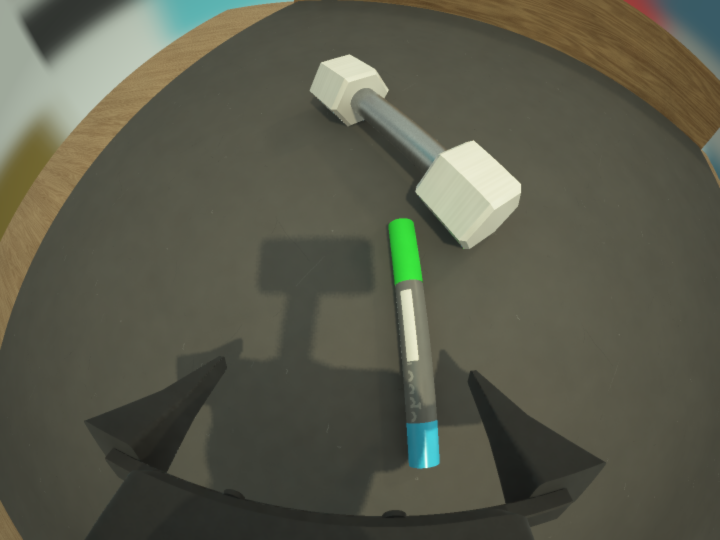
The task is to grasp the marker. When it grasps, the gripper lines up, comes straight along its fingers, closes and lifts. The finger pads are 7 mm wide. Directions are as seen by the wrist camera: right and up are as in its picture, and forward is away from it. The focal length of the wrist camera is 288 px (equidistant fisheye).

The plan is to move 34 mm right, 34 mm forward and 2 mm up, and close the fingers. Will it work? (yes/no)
yes

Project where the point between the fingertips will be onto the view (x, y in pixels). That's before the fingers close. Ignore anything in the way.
(409, 348)

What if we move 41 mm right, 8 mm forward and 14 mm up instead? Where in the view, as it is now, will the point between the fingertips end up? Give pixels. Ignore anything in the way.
(436, 337)

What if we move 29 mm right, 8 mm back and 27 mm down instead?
(410, 436)
